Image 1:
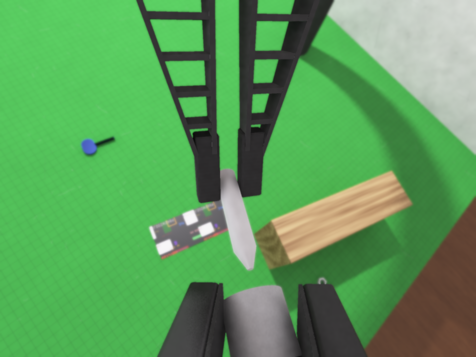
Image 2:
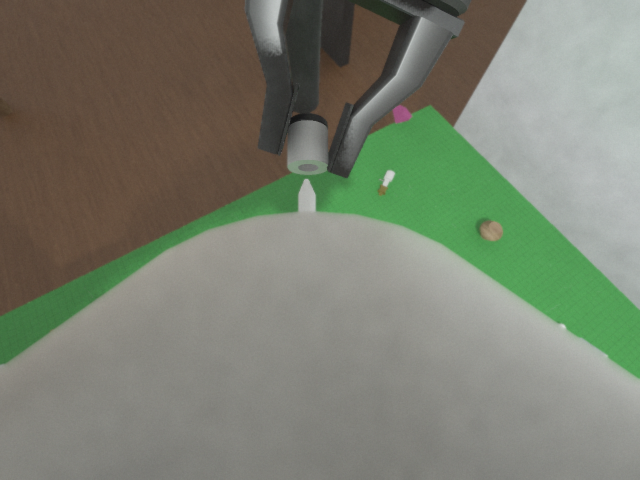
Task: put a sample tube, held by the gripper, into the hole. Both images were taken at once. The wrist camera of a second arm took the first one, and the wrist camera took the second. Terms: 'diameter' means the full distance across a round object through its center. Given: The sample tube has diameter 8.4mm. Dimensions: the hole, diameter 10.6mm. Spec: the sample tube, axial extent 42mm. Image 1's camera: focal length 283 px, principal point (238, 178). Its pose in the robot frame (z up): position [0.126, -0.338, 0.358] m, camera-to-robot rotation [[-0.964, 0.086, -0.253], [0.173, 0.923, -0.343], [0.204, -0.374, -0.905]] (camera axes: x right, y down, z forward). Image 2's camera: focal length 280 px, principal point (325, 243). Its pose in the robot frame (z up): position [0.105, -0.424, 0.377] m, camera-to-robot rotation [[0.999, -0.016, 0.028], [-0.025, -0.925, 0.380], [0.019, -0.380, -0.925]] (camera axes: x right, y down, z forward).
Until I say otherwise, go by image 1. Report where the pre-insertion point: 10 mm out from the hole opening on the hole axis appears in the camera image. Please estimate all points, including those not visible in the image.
(244, 268)
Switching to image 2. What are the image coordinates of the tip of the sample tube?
(306, 179)
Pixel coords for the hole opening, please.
(308, 167)
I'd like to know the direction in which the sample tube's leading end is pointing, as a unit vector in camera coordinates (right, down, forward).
[-0.03, -0.99, 0.10]
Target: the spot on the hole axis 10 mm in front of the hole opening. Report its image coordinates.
(308, 186)
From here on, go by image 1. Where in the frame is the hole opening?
(251, 297)
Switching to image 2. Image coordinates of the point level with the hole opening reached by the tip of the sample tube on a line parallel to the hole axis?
(306, 164)
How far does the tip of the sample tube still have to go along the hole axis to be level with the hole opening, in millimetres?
8 mm
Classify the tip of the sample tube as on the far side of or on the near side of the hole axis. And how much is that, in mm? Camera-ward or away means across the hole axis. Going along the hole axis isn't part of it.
near side, 4 mm
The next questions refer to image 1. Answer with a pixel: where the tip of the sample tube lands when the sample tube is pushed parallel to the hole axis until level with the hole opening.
(256, 292)
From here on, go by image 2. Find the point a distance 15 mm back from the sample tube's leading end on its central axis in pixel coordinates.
(307, 209)
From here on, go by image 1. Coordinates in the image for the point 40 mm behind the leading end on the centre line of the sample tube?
(226, 178)
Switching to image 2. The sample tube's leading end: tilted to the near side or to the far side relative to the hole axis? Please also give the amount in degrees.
near side, 0.1°
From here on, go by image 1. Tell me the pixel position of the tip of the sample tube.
(250, 269)
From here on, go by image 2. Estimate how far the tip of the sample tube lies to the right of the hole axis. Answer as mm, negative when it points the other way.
-1
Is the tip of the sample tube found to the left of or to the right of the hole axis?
left
